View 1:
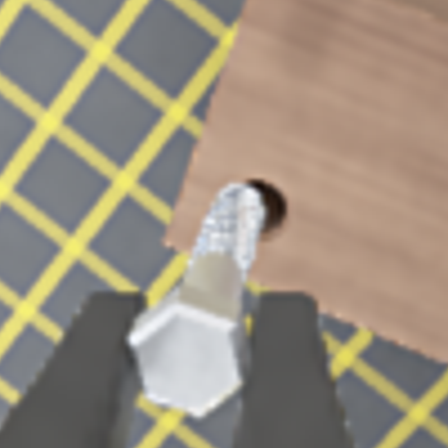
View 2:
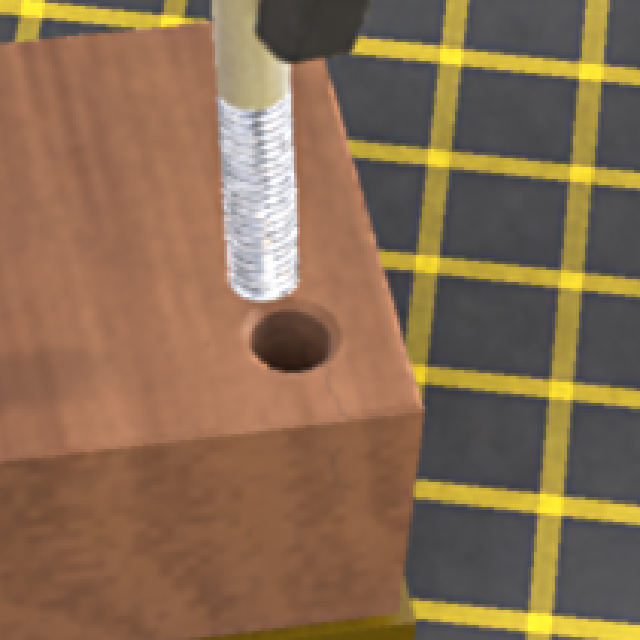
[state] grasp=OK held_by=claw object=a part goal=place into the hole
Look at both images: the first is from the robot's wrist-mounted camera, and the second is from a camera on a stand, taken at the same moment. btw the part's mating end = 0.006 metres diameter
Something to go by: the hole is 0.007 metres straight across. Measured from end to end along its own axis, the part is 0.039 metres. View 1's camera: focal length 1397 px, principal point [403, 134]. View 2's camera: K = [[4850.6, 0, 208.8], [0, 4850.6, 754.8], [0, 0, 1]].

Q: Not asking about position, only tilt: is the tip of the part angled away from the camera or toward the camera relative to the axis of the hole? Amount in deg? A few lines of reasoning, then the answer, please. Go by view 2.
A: Tip at [264, 280]
20 mm back along its center line: [253, 90]
If it were straight, that would be at [277, 112]
The difference has a component of 22.6 px away from the camera
At about 9.08 px/mm, that's 22.6 / 9.08 = 2.5 mm
Its tail end leans asin(2.5 / 20) = 7° that way, so its tip points toward the camera
Answer: Toward, 7°
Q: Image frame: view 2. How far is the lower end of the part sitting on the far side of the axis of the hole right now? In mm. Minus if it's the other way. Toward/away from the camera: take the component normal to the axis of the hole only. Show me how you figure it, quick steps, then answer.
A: View 2: tip at [264, 280], hole at [291, 335]
View 1: tip at [238, 209], hole at [257, 208]
Let g be the gap along the axis, d the offset away from view 2's camera, and s the offset to the right in view 2
s ≈ -2.6 mm
In view 2 it looks 4.4 mm out along the axis: 0.66 g + 0.75 d = 4.4
In view 1 it looks -1.7 mm across the axis (right is positive): 1.0 d + 0.01 s = -1.7
Solving: g = 8.6 mm, d = -1.7 mm
Answer: -1.7
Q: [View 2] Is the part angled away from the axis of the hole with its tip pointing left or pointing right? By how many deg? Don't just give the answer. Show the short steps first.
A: Tip at [264, 280]
20 mm back along its center line: [253, 90]
If it were straight, that would be at [277, 112]
The difference has a component of 25.2 px left
At about 12.48 px/mm, that's 25.2 / 12.48 = 2.0 mm
Its tail end leans asin(2.0 / 20) = 6° that way, so its tip points right
Answer: Right, 6°
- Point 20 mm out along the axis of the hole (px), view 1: [208, 273]
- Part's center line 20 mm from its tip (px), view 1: [215, 277]
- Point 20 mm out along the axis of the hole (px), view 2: [305, 174]
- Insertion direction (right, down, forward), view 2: [-0.04, 0.59, 0.81]
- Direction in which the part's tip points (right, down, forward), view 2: [0.05, 0.69, 0.72]
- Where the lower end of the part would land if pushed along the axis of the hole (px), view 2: [259, 347]
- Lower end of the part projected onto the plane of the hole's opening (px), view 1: [257, 184]
